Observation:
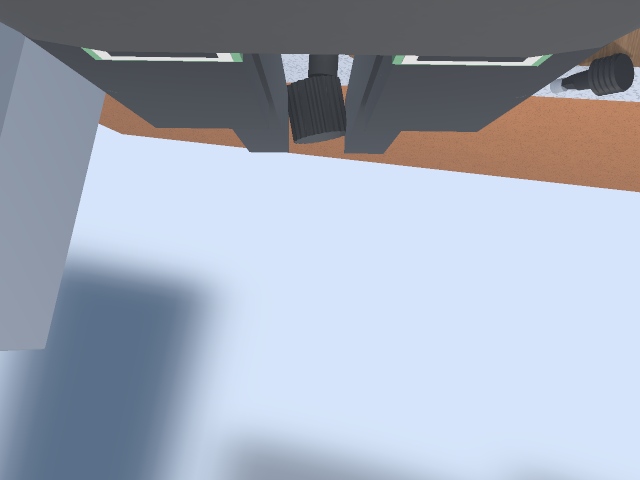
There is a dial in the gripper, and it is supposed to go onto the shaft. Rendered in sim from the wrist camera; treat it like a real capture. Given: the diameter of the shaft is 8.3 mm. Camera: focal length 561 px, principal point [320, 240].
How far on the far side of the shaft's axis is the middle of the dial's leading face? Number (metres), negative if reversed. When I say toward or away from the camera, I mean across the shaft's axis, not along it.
0.0000

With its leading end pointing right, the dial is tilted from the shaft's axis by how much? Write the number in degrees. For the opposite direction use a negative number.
-14

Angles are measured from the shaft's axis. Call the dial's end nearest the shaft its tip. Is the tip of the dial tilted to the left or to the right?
The tip is tilted to the left.

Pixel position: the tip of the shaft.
[322, 77]

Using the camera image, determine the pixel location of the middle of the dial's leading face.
[312, 84]

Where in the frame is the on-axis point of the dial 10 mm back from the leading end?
[318, 119]

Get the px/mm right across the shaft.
3.5

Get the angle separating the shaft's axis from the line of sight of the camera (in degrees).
75

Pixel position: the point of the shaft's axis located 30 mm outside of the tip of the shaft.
[315, 183]

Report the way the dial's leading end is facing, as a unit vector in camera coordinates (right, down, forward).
[-0.18, -0.98, -0.03]

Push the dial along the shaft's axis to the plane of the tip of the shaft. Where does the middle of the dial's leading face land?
[312, 76]

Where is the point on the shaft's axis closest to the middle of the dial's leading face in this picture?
[322, 85]

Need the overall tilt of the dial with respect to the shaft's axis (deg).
14
